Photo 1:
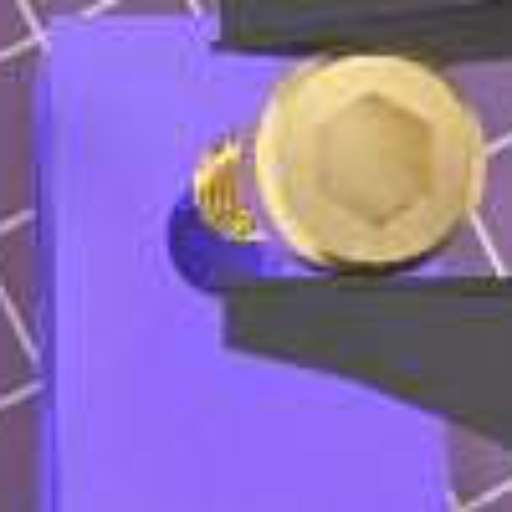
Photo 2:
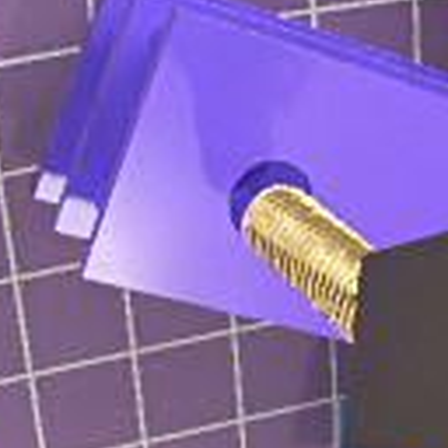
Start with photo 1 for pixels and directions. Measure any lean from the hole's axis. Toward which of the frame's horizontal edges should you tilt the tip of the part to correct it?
Toward the bottom edge

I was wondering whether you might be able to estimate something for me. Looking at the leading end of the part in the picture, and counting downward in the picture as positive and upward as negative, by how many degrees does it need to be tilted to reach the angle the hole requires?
+7°

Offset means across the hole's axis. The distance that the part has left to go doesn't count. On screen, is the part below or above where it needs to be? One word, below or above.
above

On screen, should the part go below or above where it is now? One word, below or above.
below

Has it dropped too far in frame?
No
